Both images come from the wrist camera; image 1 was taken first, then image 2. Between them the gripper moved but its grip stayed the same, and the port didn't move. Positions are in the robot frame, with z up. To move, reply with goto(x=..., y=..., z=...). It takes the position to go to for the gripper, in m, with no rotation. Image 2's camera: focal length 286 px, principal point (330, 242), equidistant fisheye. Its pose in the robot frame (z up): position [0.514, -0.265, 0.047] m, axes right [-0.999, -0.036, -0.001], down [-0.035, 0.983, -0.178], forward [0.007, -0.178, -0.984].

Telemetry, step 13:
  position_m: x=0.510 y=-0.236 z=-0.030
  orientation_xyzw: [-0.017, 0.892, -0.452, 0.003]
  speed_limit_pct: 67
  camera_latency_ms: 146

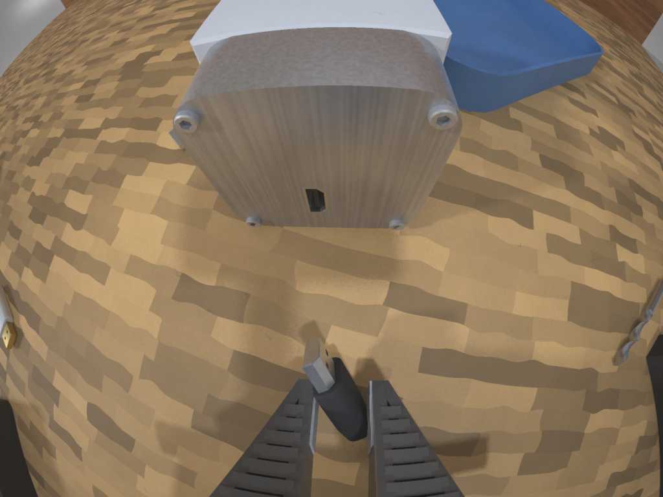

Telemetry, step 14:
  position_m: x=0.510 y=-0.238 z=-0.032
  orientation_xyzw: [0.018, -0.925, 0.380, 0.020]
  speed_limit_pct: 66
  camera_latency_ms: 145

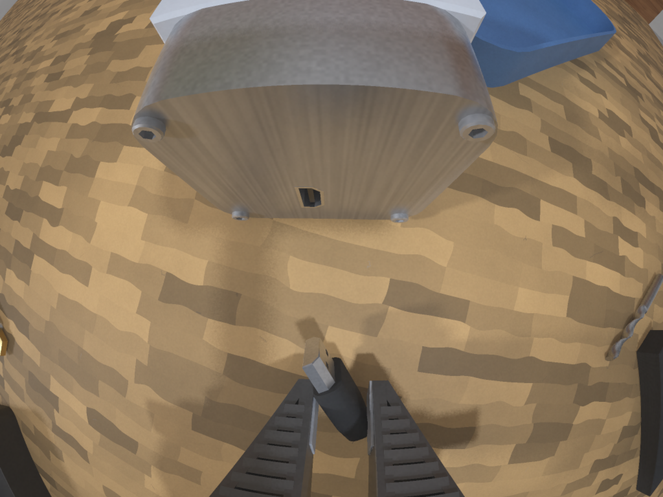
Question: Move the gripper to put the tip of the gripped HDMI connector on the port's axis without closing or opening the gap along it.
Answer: goto(x=0.511, y=-0.238, z=-0.028)
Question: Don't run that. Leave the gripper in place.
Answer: goto(x=0.510, y=-0.238, z=-0.032)
